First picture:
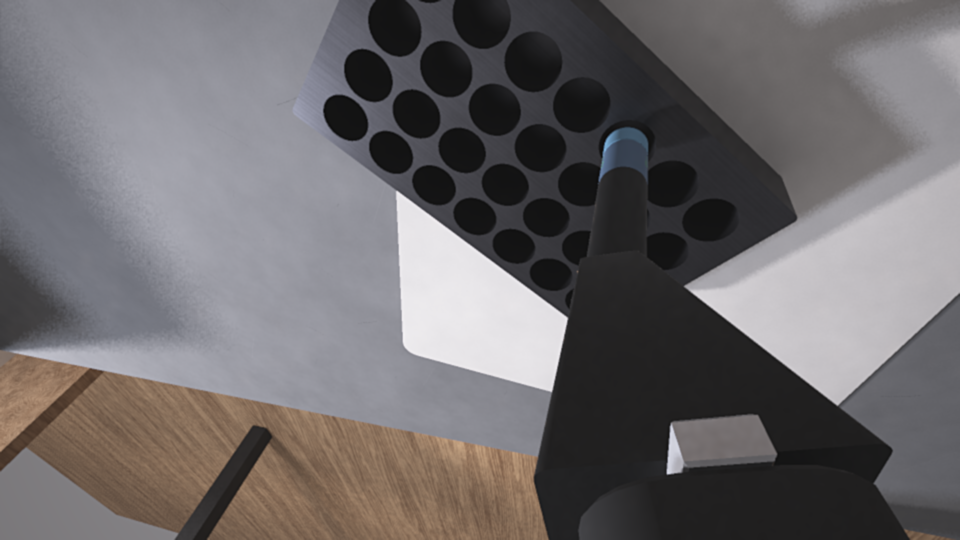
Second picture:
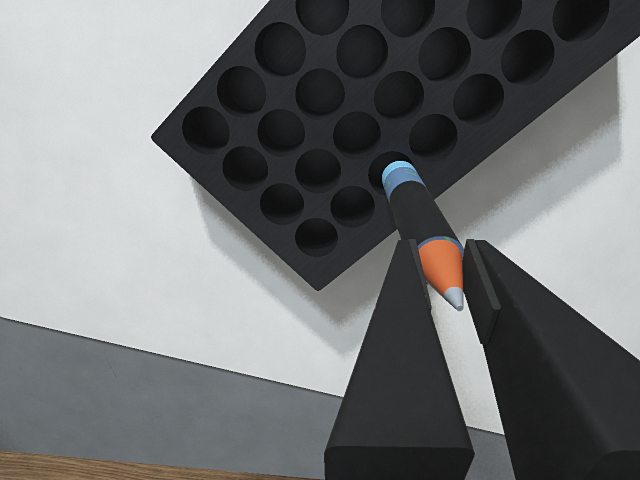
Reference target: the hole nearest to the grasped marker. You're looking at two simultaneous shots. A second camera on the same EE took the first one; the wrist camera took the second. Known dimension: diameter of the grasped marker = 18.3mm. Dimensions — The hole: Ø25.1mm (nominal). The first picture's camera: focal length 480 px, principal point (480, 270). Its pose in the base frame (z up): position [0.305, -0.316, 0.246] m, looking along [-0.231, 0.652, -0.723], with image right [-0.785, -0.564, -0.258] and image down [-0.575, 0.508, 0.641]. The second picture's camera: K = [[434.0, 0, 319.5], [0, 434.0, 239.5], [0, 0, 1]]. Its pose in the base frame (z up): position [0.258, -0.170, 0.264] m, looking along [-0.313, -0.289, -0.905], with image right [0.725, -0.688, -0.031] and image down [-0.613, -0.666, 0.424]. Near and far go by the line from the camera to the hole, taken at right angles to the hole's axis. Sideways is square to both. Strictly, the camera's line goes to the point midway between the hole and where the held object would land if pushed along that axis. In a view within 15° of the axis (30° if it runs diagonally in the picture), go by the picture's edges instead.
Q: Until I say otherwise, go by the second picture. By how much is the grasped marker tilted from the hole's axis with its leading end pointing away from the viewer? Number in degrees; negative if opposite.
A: 0
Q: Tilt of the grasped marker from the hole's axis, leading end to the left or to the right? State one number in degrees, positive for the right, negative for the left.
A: 0
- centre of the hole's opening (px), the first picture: (626, 146)
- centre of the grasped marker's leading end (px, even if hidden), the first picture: (626, 146)
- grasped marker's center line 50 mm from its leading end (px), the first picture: (620, 208)
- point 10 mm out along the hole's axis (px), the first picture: (626, 157)
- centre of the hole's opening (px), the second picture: (391, 174)
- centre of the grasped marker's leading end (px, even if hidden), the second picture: (399, 177)
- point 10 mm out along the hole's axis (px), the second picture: (393, 179)
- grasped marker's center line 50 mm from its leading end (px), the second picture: (415, 211)
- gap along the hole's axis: 6.4 mm
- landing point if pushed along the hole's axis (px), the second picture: (397, 173)
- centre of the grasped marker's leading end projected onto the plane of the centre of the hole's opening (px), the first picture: (626, 139)
